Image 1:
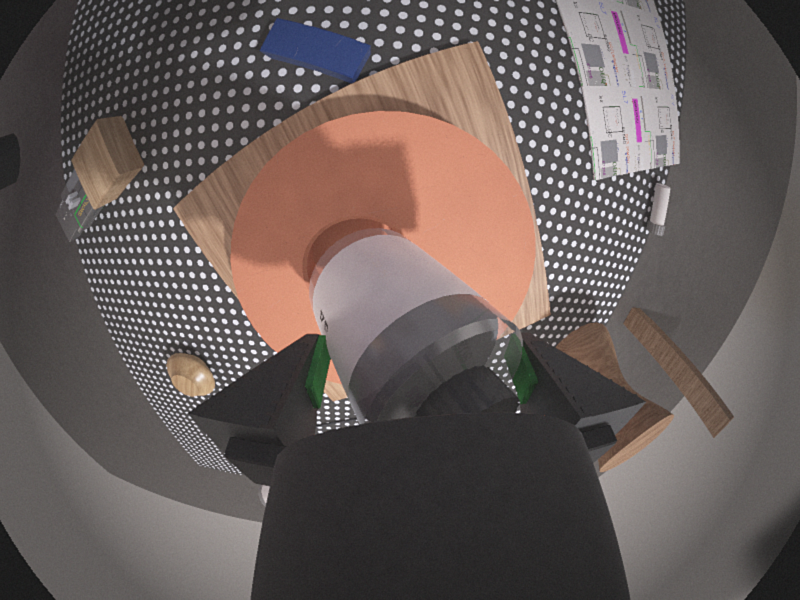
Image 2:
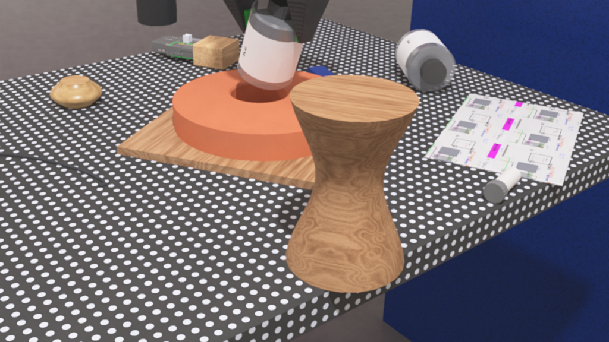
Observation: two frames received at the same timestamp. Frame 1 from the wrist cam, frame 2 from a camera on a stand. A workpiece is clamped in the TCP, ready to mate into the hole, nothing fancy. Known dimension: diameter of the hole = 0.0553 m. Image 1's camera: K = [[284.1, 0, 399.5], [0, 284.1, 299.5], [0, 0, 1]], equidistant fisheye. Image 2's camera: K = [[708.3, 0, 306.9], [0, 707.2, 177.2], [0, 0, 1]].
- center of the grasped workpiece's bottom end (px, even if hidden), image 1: [367, 284]
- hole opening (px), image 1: [359, 271]
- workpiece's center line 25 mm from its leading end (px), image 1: [390, 315]
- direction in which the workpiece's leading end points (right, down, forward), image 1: [-0.44, -0.52, 0.73]
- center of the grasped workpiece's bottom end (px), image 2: [264, 73]
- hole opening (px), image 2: [259, 91]
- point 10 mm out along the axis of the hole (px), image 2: [259, 81]
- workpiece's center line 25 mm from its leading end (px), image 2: [270, 52]
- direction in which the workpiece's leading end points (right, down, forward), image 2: [-0.26, 0.71, 0.66]
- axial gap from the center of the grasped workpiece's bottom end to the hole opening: 18.4 mm
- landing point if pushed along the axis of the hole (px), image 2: [264, 92]
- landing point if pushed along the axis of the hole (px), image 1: [367, 265]
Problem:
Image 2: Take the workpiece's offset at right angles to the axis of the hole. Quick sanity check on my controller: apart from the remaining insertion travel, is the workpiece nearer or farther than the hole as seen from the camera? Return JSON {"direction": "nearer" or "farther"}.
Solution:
{"direction": "nearer"}
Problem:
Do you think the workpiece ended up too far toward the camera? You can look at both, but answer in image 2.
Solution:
Yes
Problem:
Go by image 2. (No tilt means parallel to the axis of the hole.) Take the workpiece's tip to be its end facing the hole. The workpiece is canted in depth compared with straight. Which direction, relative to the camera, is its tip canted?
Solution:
Away from the camera
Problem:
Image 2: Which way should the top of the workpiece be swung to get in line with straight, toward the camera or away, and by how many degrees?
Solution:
Away from the camera, 16°
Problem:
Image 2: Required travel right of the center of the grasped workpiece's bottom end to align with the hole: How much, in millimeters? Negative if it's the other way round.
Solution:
-5.1
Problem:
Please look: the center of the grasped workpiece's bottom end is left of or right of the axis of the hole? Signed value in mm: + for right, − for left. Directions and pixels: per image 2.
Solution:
5.1
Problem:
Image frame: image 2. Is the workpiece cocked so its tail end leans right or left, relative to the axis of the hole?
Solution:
right
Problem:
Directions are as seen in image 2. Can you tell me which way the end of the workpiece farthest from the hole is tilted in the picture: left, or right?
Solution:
Right
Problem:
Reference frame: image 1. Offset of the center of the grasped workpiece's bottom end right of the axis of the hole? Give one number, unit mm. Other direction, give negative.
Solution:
3.9
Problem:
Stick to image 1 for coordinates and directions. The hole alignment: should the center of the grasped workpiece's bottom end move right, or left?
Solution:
left
